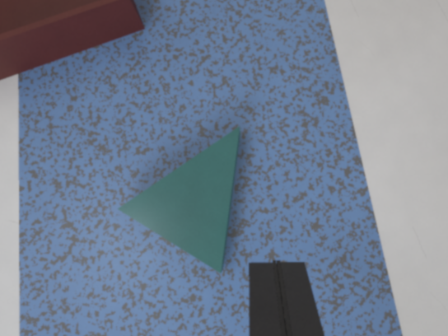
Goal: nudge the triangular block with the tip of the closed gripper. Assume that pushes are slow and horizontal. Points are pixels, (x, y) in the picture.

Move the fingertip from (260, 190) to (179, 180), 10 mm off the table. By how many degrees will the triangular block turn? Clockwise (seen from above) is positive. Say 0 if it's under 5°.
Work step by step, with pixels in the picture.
In the picture, it goes mostly left.
The center of mass is at (195, 201).
The push's line passes above the center of mass.
Pushing left, above the center of mass, turns it counterclockwise.
Answer: -25
